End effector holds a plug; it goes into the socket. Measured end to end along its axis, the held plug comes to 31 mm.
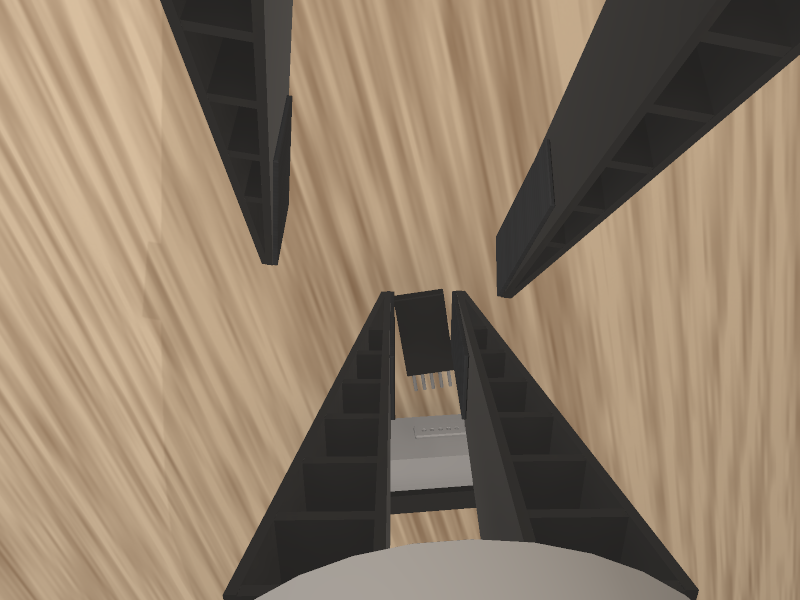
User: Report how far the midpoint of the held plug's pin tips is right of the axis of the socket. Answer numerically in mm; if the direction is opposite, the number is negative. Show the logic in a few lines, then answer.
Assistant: Leading end at (433, 388), socket at (440, 429)
Gap along the axis ≈ 15.9 mm
Pushed straight in, it lands at (432, 432)
Its miss has a component of 7.8 px left
Scale that way ≈ 3.28 px/mm
Offset = 7.8 / 3.28 = 2.4 mm
Final answer: -2.4
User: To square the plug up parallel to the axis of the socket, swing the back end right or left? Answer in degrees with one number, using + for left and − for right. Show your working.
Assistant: Leading end at (433, 388)
30 mm back along its center line: (418, 297)
If it were straight, that would be at (435, 295)
The difference has a component of 16.2 px left
At about 3.65 px/mm, that's 16.2 / 3.65 = 4.4 mm
Its back end leans asin(4.4 / 30) = 8° that way, so its leading end points right
Final answer: -8
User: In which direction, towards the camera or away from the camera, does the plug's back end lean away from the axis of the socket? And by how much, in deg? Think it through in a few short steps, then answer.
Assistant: If it were straight, the plug would be seen about 57° from end-on
It's seen about 56° from end-on
Its back end leans 57 - 56 = 1° towards the camera, so its leading end points away from the camera
Final answer: 1° towards
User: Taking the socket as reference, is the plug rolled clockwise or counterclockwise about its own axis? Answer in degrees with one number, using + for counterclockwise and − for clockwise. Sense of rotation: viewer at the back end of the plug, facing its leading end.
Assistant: -5
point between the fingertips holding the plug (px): (422, 319)
